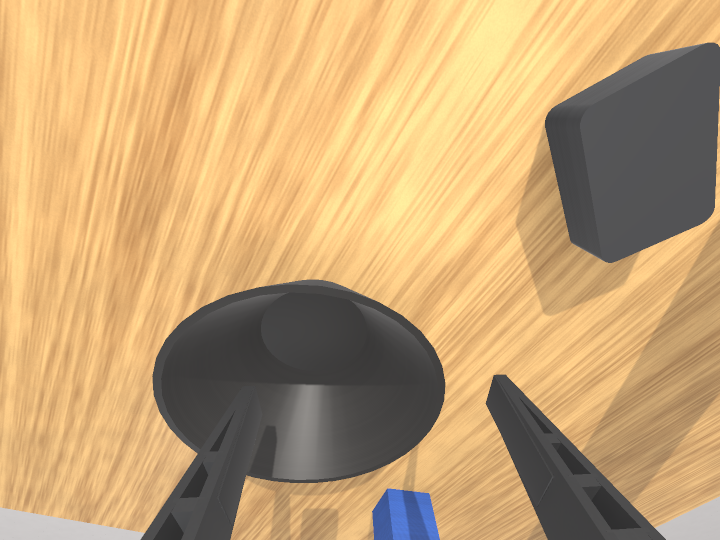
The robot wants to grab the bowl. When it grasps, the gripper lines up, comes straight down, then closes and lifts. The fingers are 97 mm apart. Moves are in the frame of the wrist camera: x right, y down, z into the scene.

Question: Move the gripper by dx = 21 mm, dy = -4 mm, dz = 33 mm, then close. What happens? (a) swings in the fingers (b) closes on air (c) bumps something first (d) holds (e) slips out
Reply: a

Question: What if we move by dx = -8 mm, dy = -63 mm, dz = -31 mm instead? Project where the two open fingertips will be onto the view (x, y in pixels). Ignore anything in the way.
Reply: (197, 239) and (505, 231)

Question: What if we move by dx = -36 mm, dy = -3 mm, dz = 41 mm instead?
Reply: (219, 360) and (393, 353)

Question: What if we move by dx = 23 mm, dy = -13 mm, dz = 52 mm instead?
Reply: (328, 339) and (489, 333)

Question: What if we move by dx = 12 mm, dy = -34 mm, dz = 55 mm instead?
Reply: (310, 302) and (469, 297)

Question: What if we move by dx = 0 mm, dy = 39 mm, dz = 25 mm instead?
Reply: (276, 456) and (468, 445)

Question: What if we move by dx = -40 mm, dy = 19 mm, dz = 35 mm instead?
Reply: (207, 405) and (388, 397)
